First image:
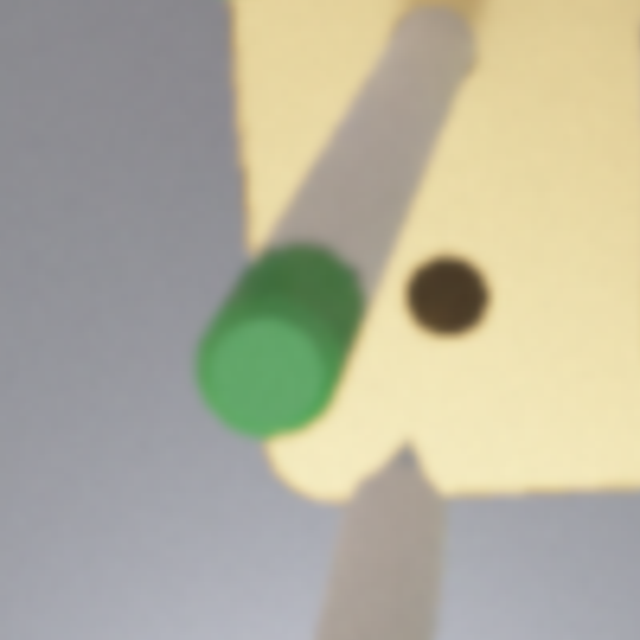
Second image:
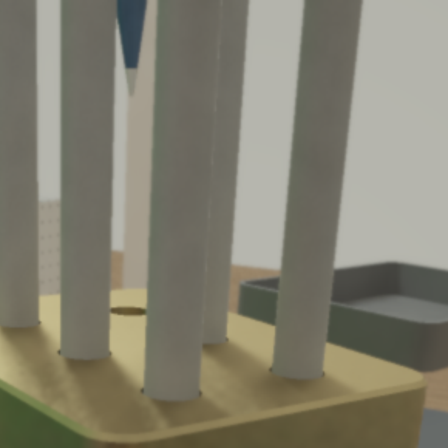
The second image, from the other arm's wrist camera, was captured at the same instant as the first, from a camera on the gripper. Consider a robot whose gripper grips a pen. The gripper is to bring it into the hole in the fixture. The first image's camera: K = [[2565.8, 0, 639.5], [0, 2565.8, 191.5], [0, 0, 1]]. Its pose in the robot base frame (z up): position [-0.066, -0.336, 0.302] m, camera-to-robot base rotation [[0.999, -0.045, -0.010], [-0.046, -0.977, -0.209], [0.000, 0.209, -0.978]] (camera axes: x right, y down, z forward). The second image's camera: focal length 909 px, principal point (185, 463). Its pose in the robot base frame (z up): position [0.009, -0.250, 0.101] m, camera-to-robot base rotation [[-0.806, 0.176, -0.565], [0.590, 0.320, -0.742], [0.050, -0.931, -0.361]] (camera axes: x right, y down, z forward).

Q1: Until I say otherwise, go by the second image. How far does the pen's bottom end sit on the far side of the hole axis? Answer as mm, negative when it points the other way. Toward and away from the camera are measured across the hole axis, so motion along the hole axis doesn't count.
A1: 1.9

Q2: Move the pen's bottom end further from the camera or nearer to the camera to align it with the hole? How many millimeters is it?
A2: 1.9 mm nearer
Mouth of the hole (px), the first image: (447, 297)
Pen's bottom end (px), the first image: (408, 439)
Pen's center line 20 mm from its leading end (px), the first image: (394, 522)
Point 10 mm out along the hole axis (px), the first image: (439, 324)
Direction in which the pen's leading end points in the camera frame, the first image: [-0.04, -0.21, 0.98]
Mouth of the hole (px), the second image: (129, 311)
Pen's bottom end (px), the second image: (131, 96)
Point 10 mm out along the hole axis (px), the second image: (130, 258)
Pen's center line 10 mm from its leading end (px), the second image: (131, 35)
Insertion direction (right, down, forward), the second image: [-0.05, 0.93, 0.36]
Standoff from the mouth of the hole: 38.7 mm
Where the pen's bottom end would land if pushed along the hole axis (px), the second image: (125, 308)
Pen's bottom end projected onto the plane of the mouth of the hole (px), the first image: (444, 317)

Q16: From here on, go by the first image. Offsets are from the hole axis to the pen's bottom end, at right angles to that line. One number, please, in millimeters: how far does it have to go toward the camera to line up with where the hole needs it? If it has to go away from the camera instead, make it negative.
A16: +2.0 mm

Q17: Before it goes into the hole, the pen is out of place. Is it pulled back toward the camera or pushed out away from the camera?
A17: Pushed out
